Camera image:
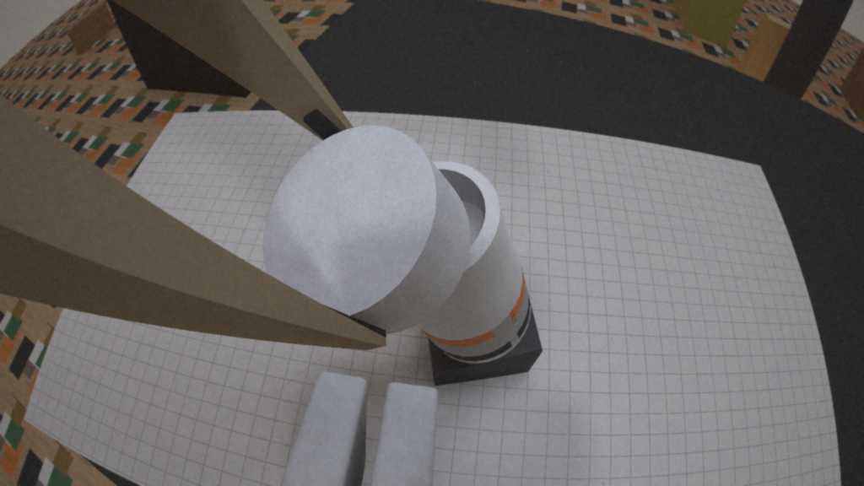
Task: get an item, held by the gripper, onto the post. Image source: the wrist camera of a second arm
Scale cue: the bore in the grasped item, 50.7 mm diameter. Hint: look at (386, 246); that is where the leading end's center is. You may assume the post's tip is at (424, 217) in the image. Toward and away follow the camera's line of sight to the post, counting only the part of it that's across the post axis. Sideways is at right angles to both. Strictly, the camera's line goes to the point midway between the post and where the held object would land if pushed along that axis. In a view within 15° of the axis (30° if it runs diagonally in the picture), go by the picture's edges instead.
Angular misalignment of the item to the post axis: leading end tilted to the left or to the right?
Right

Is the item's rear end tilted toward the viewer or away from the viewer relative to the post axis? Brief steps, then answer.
Leading end at (386, 246)
20 mm back along its center line: (350, 222)
If it were straight, that would be at (358, 209)
The difference has a component of 5.5 px toward the viewer
At about 2.68 px/mm, that's 5.5 / 2.68 = 2.1 mm
Its rear end leans asin(2.1 / 20) = 6° that way, so its leading end points away from the viewer
So: Toward

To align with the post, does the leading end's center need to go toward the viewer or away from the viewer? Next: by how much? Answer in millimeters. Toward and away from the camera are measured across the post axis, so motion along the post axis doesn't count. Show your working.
Leading end at (386, 246), post at (424, 217)
Gap along the axis ≈ 5.8 mm
Pushed straight on, it lands at (393, 255)
Its miss has a component of 15.2 px toward the viewer
Scale that way ≈ 2.46 px/mm
Offset = 15.2 / 2.46 = 6.2 mm
So: Away, 6.2 mm

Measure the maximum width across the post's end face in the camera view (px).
144 px

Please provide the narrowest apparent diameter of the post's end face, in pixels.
112 px

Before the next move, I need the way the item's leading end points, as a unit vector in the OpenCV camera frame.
[0.38, 0.33, 0.86]

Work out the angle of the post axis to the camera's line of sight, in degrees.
39°

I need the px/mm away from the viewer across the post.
2.4

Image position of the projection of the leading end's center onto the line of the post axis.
(418, 206)
